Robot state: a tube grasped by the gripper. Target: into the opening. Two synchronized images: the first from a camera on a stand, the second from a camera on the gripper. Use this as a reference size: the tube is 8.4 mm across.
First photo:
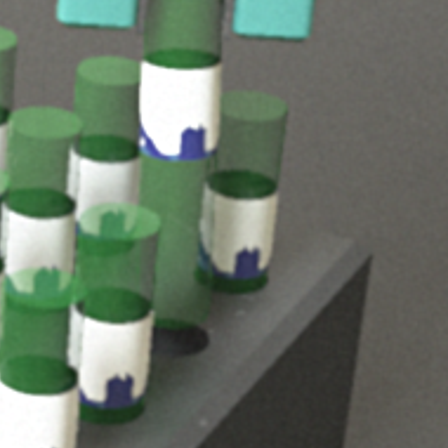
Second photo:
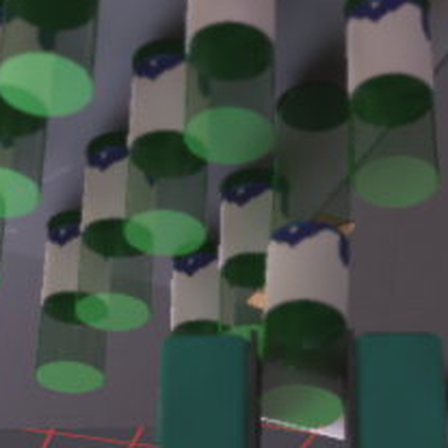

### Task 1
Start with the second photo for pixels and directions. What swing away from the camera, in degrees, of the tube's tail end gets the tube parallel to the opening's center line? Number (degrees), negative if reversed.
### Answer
6

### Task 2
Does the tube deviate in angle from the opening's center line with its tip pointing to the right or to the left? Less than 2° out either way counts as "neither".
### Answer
Right

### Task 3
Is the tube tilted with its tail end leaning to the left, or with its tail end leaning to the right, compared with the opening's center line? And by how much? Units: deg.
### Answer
3° left

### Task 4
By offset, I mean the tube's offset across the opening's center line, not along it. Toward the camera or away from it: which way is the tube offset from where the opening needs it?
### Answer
Toward

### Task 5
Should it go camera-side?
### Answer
No.
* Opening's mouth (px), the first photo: [170, 337]
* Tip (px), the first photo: [172, 315]
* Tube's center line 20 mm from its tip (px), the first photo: [178, 147]
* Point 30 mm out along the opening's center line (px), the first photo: [195, 91]
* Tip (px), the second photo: [316, 108]
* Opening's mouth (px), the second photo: [315, 107]
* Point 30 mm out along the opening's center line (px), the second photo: [319, 335]
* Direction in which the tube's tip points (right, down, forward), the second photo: [0.05, -0.84, 0.53]
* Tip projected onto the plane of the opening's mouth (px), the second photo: [316, 96]
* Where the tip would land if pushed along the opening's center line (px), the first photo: [171, 328]

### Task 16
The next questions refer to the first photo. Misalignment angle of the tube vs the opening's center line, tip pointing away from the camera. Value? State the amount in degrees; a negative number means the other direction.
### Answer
-5
